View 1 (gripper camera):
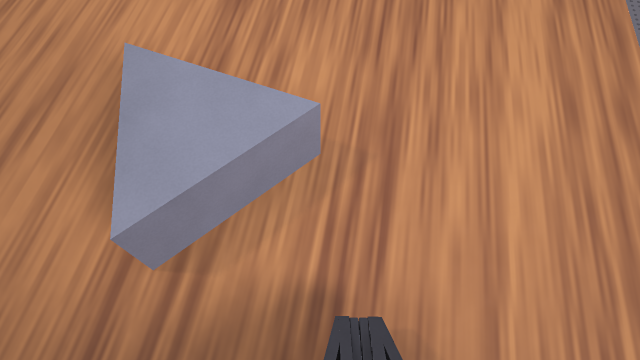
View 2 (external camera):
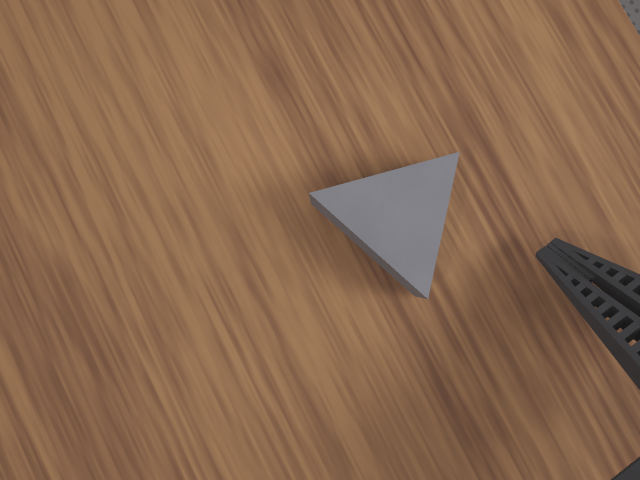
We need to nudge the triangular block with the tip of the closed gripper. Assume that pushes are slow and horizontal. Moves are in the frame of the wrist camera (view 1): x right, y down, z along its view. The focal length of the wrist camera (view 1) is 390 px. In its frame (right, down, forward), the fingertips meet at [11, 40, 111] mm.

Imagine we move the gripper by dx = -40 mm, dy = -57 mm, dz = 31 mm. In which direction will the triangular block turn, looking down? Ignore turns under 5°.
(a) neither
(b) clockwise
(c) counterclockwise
c
